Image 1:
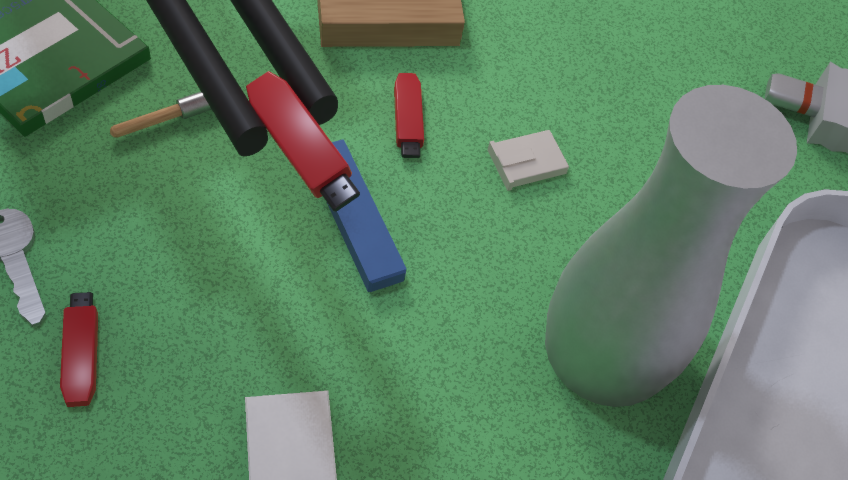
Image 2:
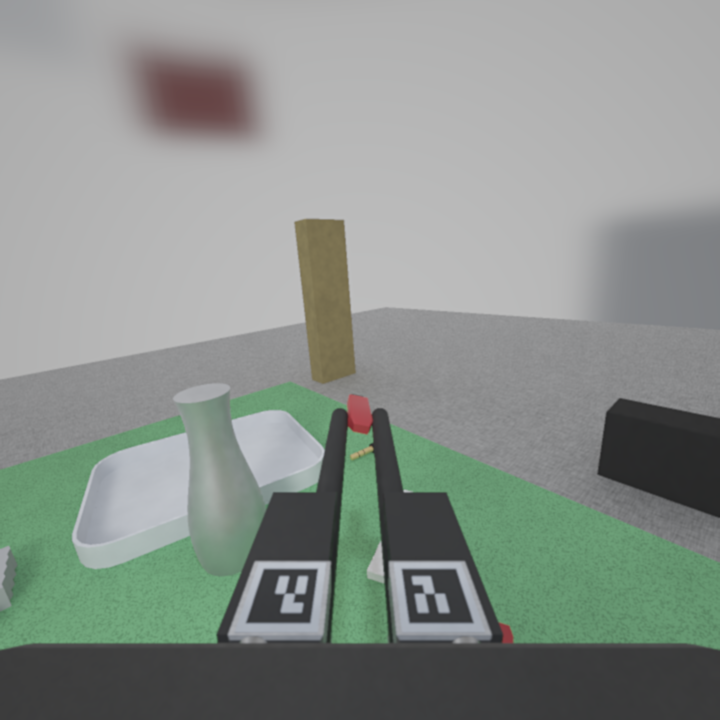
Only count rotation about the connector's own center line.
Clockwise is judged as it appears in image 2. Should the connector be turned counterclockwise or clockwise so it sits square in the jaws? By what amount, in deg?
Counterclockwise, 14°

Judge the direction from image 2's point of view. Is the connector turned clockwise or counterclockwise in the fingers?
Clockwise

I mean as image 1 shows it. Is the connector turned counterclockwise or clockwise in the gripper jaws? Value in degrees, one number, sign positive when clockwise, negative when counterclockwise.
-14
